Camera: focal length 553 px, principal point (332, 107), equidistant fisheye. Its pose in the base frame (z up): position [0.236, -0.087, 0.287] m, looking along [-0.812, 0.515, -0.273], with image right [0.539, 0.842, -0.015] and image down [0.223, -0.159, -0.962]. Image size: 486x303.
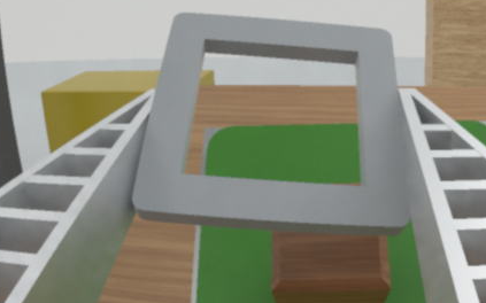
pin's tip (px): (329, 232)
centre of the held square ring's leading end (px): (276, 119)
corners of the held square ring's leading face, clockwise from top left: (176, 25), (387, 42), (405, 237), (134, 220)
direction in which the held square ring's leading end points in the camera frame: [-0.14, 0.60, 0.78]
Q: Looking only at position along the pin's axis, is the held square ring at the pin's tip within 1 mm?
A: no
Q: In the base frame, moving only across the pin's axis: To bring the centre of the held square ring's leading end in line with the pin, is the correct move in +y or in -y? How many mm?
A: 1 mm +y
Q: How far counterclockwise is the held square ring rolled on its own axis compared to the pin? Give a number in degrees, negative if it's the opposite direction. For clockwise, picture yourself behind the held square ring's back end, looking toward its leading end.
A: -1.6
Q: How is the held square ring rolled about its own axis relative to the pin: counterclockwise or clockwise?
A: clockwise
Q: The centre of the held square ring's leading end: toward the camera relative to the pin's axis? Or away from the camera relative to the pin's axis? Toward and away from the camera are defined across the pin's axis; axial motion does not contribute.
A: away
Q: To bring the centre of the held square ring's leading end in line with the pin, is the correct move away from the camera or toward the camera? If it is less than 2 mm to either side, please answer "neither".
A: toward
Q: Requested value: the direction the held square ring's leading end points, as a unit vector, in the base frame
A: [-0.58, 0.19, -0.79]
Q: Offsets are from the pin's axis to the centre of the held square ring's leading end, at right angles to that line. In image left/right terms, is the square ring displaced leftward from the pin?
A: Yes
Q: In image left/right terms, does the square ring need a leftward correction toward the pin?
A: No
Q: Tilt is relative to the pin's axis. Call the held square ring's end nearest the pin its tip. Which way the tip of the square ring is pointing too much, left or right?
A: It points too much to the left.
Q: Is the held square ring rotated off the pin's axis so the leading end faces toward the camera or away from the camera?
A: toward
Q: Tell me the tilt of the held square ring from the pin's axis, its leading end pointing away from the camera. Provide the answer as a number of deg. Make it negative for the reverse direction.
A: -3.5
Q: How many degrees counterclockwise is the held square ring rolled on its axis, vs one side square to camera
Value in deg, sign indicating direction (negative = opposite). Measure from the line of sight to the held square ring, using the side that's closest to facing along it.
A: 1.7
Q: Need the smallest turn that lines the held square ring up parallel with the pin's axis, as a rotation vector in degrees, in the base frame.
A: [7, 1, -5]
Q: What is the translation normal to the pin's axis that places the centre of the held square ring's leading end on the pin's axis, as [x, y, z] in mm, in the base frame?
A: [17.4, 1.4, -12.3]
